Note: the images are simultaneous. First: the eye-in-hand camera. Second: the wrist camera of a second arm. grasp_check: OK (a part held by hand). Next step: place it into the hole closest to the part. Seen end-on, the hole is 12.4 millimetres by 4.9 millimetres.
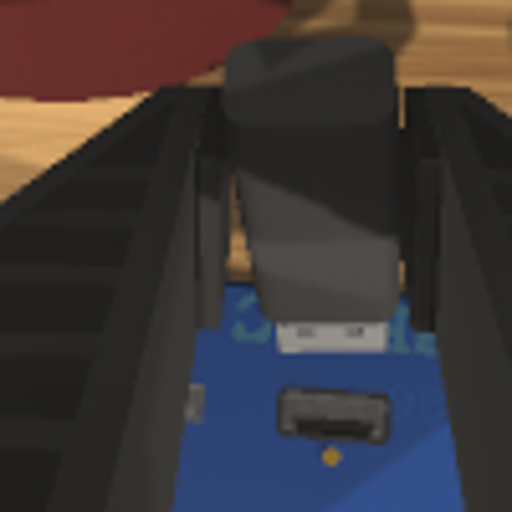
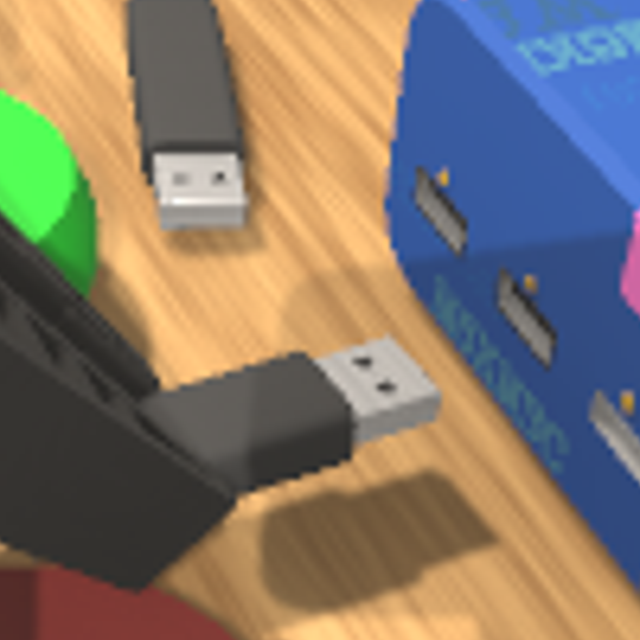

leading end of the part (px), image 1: (332, 333)
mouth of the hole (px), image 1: (333, 415)
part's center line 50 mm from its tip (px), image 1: (310, 92)
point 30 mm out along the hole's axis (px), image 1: (341, 317)
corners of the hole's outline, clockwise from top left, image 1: (284, 391), (385, 399), (384, 439), (281, 430)
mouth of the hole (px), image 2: (525, 317)
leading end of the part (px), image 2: (415, 377)
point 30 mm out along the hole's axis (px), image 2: (298, 373)
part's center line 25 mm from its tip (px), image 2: (228, 435)
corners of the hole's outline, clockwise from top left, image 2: (503, 271), (554, 334), (547, 365), (497, 302)
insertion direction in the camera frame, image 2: [0.92, -0.24, 0.30]
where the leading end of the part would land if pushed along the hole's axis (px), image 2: (522, 349)
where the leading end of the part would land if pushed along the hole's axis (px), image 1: (329, 379)
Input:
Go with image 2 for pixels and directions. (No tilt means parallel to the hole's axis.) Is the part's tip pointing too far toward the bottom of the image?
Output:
No
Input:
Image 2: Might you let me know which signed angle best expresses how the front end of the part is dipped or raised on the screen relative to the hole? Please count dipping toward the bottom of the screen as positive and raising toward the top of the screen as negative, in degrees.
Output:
-3°
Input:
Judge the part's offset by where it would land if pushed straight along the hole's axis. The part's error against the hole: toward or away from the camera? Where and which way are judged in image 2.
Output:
Away
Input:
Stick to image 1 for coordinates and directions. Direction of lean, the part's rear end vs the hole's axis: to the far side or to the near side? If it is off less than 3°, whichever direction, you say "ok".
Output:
ok
